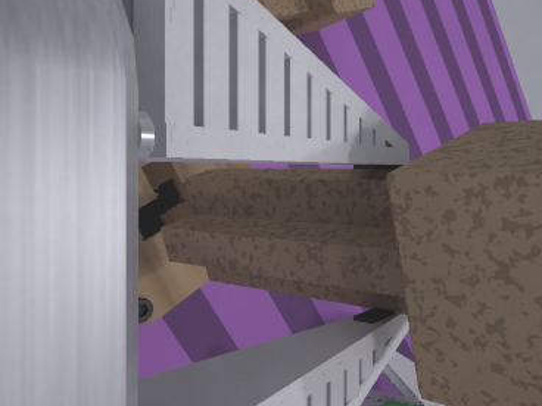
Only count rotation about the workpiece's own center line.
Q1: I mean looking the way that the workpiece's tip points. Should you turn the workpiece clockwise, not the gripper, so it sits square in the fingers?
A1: yes

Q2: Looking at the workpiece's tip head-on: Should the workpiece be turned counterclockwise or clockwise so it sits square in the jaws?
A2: counterclockwise

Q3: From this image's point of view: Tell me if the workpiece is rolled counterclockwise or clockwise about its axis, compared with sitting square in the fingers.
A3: counterclockwise

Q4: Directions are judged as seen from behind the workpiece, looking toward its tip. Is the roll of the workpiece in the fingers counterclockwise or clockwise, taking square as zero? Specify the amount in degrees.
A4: counterclockwise, 16°
